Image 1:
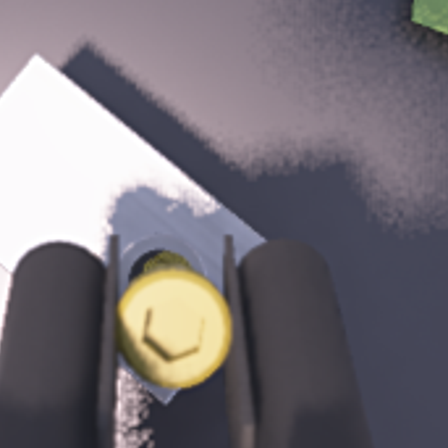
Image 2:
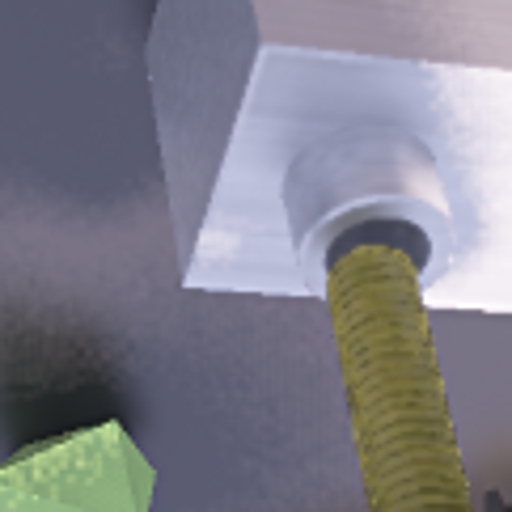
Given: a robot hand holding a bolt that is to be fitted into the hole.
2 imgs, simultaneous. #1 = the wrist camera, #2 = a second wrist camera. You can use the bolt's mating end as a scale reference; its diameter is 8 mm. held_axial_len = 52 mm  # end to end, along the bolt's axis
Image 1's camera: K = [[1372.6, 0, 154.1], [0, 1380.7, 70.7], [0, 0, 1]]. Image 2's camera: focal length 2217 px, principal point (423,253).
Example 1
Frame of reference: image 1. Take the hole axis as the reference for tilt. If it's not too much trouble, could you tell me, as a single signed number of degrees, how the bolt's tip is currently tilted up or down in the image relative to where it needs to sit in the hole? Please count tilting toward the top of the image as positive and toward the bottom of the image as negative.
+4°
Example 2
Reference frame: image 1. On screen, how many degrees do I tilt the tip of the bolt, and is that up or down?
4°, down
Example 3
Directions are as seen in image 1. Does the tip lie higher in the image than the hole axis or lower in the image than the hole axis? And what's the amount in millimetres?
0 mm
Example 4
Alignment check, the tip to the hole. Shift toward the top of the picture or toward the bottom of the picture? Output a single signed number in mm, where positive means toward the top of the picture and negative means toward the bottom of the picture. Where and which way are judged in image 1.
0
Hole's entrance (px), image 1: (160,281)
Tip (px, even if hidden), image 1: (168,279)
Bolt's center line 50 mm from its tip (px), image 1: (172,327)
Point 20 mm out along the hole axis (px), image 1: (160,286)
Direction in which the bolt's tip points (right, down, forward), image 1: [0.00, 0.05, 1.00]
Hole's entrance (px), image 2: (378,256)
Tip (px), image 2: (370,277)
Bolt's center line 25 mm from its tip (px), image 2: (417,495)
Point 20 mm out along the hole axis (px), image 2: (423,435)
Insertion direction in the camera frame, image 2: [-0.19, -0.70, 0.69]
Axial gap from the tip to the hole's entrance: 2 mm
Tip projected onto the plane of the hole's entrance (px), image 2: (366,264)
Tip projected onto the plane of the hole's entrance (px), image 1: (168,278)
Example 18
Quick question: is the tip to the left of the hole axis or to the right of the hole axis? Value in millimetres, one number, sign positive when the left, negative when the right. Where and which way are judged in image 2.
+1
